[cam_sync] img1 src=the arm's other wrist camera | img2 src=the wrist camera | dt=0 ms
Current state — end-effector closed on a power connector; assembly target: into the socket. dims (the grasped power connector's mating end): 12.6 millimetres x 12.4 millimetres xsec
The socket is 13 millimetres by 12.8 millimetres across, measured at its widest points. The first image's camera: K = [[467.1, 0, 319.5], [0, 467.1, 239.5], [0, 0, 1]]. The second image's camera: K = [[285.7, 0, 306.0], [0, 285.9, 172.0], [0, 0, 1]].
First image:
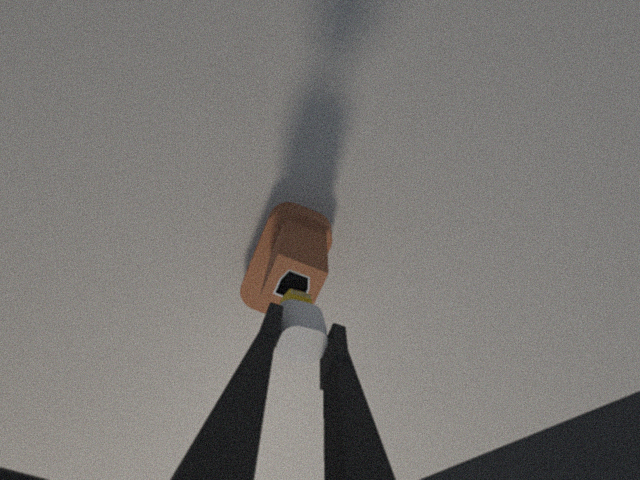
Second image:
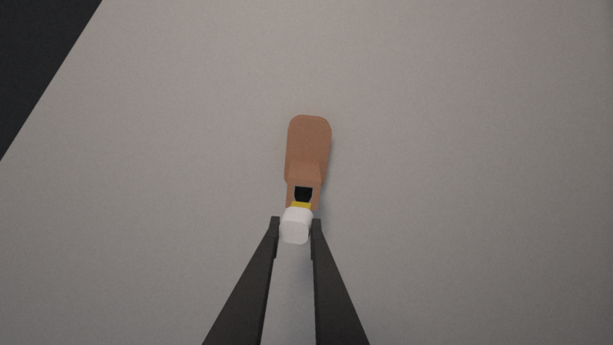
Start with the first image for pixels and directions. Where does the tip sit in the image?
(295, 303)
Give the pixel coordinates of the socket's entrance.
(293, 286)
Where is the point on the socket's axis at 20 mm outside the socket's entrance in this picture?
(291, 307)
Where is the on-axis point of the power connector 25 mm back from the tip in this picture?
(301, 339)
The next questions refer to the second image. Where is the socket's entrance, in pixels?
(303, 194)
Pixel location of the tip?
(301, 210)
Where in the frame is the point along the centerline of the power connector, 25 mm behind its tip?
(294, 229)
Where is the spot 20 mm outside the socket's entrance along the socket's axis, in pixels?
(302, 207)
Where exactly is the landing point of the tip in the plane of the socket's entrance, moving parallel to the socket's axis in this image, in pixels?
(301, 197)
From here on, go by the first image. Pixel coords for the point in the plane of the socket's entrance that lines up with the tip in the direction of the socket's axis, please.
(297, 282)
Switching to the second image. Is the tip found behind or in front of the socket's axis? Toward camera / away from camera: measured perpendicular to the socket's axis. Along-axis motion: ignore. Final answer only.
Behind
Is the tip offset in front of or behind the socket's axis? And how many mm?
Behind, 2.2 mm
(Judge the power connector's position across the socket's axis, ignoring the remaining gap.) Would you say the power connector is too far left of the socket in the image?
Yes
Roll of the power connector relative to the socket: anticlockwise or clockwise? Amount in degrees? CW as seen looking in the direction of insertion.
Anticlockwise, 2°
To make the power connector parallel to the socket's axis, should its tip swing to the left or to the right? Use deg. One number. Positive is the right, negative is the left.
-8
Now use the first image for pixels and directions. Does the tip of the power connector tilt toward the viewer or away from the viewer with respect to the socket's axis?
Toward
